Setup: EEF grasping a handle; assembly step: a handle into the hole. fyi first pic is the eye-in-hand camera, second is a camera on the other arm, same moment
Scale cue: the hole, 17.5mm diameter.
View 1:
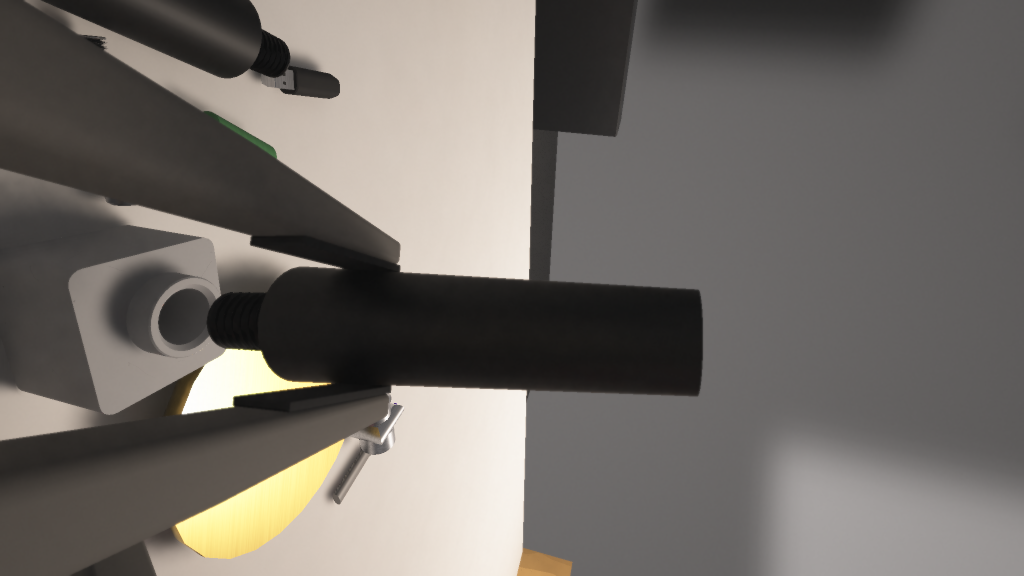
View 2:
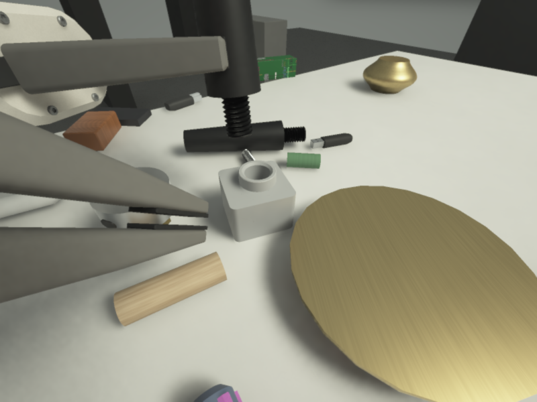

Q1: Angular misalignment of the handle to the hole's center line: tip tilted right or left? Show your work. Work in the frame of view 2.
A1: Tip at [240, 134]
50 mm back along its center line: [226, 34]
If it were straight, that would be at [232, 35]
The difference has a component of 6.6 px left
At about 2.1 px/mm, that's 6.6 / 2.1 = 3.1 mm
Its rear end leans asin(3.1 / 50) = 4° that way, so its tip points right
Answer: right
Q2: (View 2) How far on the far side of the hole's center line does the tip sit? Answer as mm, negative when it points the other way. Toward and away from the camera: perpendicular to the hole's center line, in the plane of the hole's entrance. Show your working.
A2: View 2: tip at [240, 134], hole at [257, 170]
View 1: tip at [230, 320], hole at [189, 317]
Let g be the gap along the axis, d the offset away from view 2's camera, and s the offset to the right in view 2
s ≈ -9.6 mm
In view 2 it looks 21.9 mm out along the axis: 0.82 g + 0.57 d + 0.02 s = 21.9
In view 1 it looks -1.6 mm across the axis (down is positive): -0.95 d - 0.31 s = -1.6
Solving: g = 23.6 mm, d = 4.8 mm
Answer: +4.8
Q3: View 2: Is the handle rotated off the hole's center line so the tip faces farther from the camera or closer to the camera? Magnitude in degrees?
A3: closer, 9°
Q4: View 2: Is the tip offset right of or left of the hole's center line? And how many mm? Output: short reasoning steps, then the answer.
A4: Tip at [240, 134], hole at [257, 170]
Gap along the axis ≈ 23.7 mm
Pushed straight in, it lands at [242, 167]
Its miss has a component of 14.5 px left
Scale that way ≈ 1.51 px/mm
Offset = 14.5 / 1.51 = 9.6 mm
Answer: left, 9.6 mm
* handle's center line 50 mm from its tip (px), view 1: [393, 328]
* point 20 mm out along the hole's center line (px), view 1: [245, 329]
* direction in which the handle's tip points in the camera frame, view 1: [-0.96, -0.02, 0.28]
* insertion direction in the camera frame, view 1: [-0.96, -0.16, 0.21]
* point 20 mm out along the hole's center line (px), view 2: [256, 143]
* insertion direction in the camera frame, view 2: [-0.01, 0.74, 0.67]
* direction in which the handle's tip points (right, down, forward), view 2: [0.07, 0.83, 0.56]
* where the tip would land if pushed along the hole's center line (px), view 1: [160, 305]
